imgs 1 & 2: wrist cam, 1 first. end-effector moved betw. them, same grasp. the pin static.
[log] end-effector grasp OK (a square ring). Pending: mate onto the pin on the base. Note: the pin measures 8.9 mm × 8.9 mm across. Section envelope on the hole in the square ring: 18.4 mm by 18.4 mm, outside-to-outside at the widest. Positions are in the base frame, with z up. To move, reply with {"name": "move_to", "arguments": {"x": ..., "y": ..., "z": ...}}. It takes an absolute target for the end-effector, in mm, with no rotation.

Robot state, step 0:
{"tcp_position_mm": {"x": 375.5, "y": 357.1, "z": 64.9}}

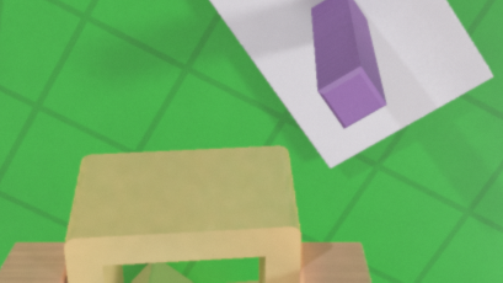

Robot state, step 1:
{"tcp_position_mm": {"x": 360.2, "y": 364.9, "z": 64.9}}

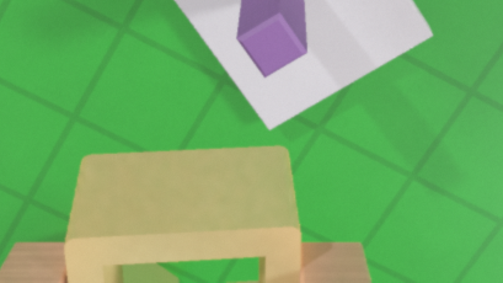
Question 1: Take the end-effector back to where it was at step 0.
{"name": "move_to", "arguments": {"x": 375.5, "y": 357.1, "z": 64.9}}
